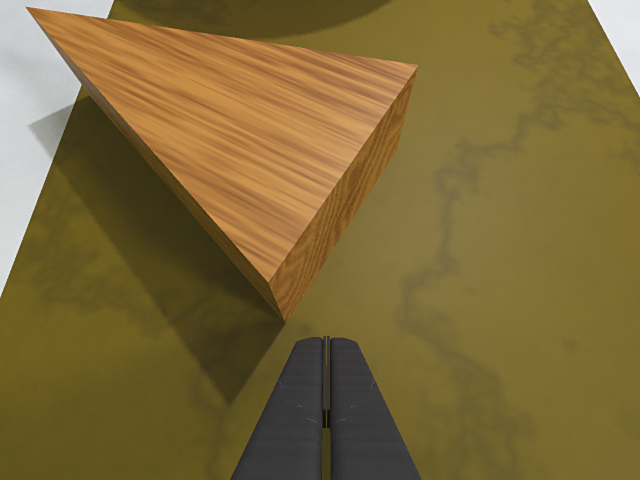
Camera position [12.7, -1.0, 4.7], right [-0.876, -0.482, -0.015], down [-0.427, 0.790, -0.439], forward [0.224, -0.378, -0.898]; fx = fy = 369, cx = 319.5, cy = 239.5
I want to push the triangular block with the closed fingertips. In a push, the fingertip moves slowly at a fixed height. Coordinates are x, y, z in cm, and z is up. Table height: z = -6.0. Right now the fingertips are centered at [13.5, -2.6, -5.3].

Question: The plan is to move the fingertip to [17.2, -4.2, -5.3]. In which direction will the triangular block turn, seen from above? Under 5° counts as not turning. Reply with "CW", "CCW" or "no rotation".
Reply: CW

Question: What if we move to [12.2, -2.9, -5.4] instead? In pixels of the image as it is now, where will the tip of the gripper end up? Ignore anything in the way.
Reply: [377, 359]

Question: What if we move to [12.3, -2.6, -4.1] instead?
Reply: [373, 360]

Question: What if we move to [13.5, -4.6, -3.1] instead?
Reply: [367, 249]

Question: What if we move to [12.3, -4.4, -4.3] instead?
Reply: [404, 297]
